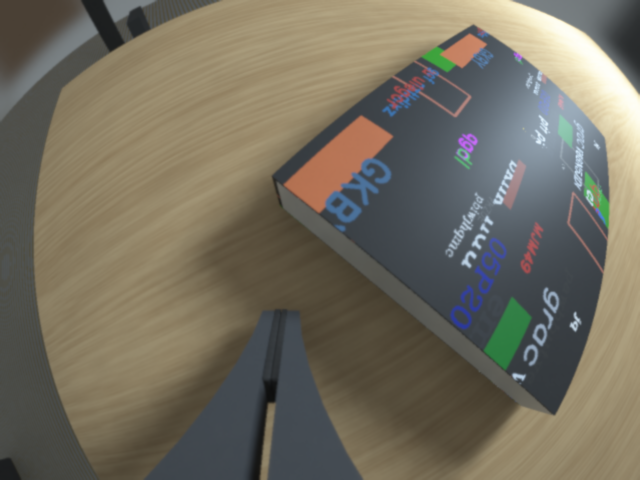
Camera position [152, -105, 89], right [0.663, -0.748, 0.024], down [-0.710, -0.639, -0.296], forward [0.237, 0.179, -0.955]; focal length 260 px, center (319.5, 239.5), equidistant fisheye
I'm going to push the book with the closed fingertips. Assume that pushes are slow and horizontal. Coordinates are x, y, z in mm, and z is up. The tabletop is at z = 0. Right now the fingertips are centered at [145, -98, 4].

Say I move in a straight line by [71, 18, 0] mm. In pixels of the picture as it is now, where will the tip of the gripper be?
[374, 152]

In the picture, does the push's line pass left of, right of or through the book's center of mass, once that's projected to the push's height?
Left of it

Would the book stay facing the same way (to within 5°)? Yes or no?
No

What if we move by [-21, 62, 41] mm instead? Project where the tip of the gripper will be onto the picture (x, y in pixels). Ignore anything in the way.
[66, 202]

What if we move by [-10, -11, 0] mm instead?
[286, 367]
